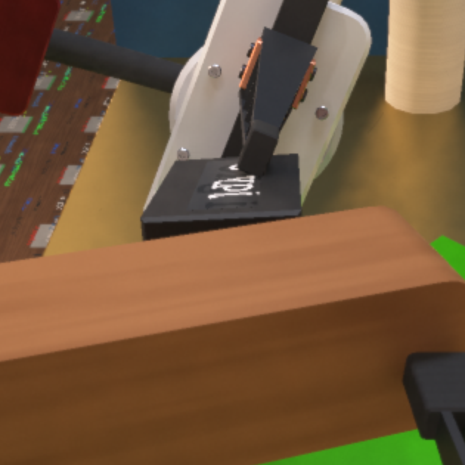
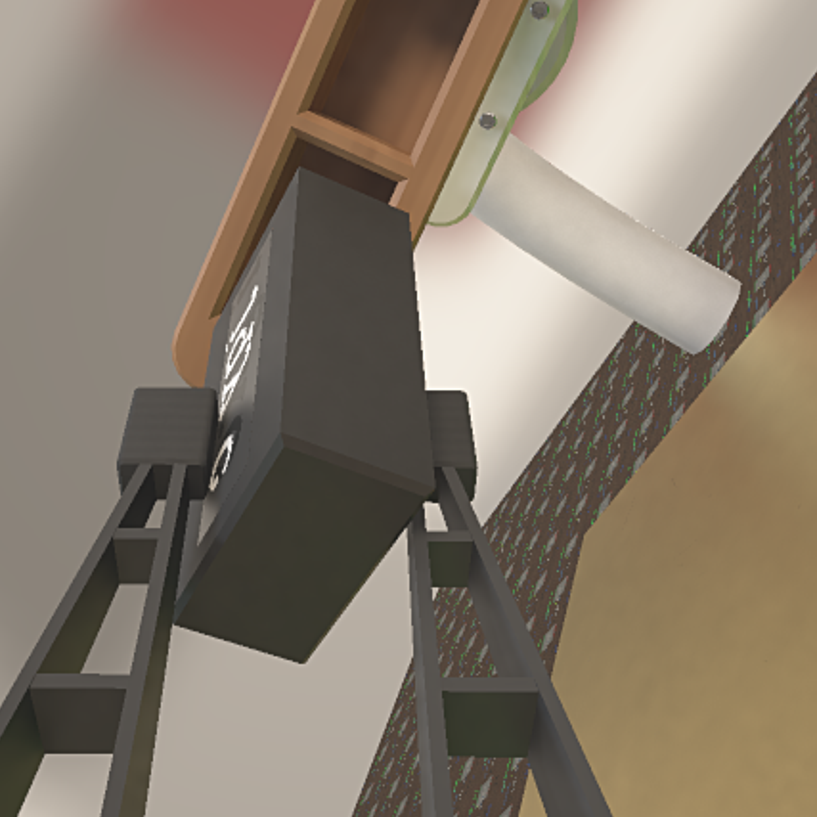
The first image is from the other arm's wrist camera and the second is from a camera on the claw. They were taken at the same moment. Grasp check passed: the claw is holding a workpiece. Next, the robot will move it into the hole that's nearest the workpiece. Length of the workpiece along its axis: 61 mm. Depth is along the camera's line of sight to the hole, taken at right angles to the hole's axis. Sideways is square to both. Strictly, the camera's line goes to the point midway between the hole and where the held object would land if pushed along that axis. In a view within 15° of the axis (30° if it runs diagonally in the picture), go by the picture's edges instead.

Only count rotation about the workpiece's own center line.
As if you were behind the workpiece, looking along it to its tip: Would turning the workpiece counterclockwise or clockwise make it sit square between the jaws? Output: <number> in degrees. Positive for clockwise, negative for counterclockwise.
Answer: -25.3
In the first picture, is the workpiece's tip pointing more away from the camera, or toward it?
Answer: toward
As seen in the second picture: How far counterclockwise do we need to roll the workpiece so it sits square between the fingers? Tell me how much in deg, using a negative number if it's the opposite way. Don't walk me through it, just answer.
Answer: 25.3
